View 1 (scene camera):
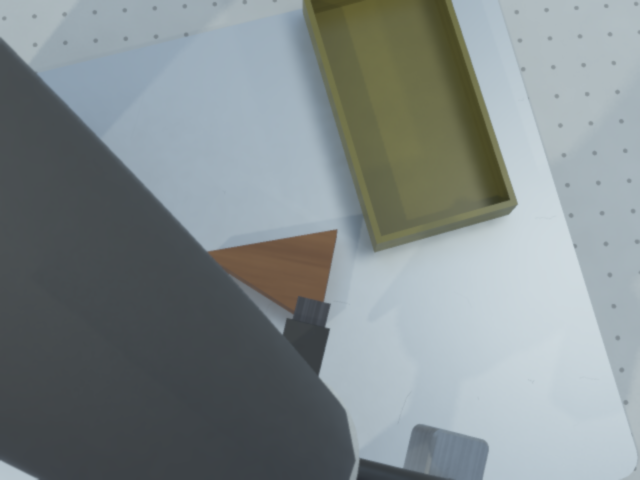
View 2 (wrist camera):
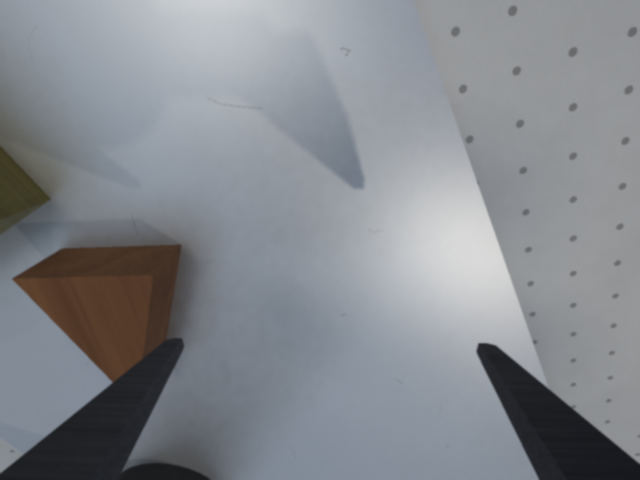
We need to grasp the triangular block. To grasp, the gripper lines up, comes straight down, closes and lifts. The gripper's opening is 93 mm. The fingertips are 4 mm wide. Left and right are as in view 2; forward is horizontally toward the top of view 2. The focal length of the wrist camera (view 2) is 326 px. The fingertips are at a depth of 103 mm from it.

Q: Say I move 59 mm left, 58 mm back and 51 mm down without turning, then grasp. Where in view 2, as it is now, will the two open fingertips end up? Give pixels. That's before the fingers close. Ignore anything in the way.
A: (133, 356) and (304, 359)

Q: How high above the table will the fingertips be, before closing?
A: 16 mm

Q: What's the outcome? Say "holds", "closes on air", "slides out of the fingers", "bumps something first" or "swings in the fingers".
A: bumps something first
